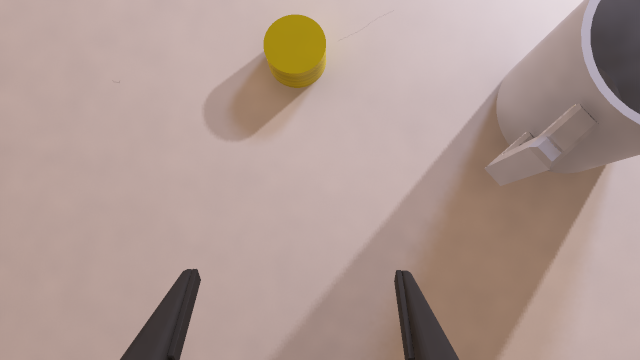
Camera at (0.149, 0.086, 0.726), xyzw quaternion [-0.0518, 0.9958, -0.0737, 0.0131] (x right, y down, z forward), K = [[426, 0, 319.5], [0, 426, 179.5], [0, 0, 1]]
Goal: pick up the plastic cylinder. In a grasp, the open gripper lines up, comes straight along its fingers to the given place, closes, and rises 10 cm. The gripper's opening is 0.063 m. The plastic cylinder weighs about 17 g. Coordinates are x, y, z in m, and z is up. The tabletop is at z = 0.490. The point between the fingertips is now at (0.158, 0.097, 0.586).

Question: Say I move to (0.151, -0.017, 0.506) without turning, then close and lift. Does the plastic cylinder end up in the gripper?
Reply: No

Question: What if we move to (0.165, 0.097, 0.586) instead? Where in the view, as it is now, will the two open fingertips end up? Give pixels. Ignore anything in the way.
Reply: (177, 271) and (372, 272)

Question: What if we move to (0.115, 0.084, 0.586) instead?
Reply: (335, 249) and (531, 250)
